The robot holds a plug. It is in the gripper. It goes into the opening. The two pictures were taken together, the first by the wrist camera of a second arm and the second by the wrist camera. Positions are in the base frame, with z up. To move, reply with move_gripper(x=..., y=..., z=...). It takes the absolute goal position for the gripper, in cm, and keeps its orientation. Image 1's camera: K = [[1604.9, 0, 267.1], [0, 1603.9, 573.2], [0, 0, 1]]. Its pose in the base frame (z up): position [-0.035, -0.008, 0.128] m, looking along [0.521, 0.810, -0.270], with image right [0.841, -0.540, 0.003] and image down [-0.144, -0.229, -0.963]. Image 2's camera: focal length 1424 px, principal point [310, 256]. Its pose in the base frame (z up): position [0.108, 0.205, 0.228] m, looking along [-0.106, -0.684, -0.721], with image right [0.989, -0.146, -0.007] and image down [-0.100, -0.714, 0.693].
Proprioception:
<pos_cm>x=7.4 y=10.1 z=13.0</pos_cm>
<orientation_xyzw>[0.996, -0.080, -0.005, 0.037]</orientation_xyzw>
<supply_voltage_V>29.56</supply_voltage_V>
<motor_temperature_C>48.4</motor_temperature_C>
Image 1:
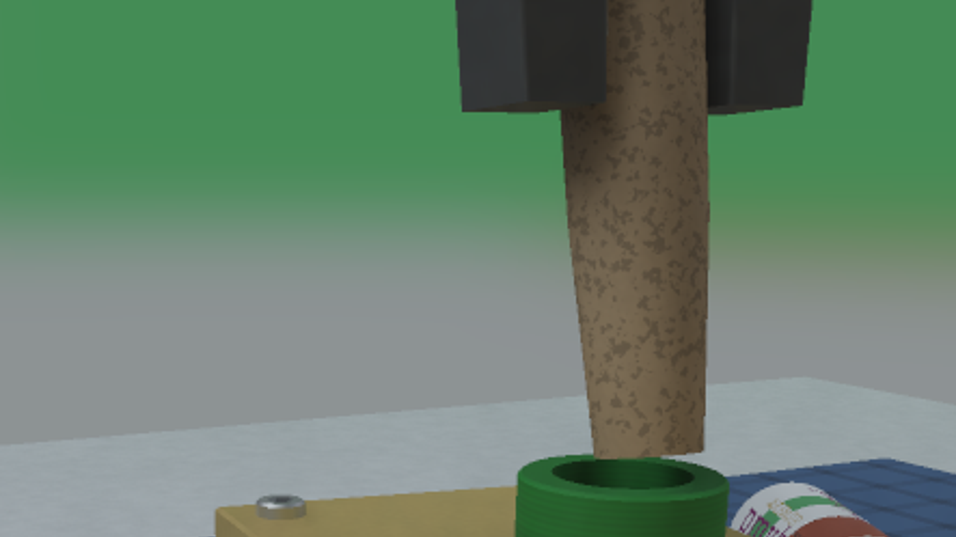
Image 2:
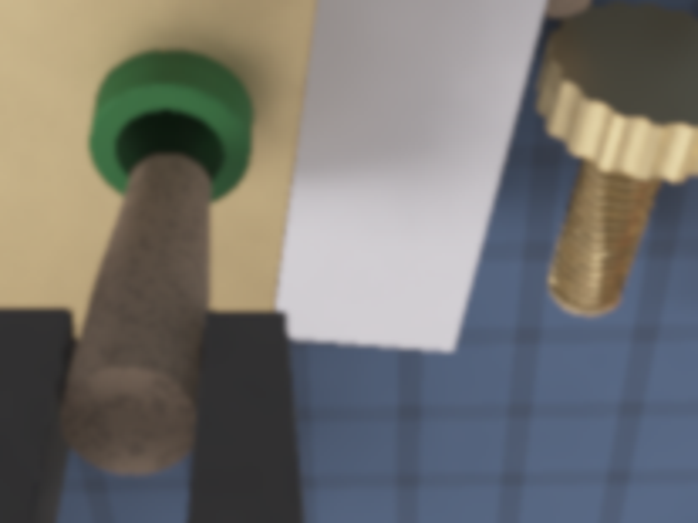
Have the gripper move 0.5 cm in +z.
move_gripper(x=7.4, y=10.1, z=13.5)

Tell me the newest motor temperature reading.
48.4 C

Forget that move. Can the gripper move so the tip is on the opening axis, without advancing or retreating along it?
move_gripper(x=7.5, y=10.5, z=13.0)
